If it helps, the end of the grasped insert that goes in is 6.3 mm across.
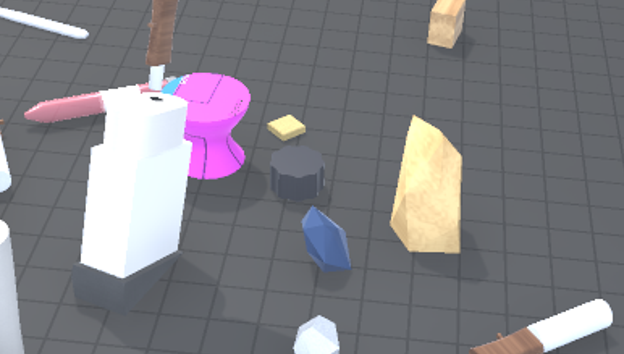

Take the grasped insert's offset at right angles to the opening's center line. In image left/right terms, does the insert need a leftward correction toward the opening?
No
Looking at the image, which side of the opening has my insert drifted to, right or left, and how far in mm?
Left, 1.4 mm
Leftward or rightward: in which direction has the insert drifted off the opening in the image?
Leftward
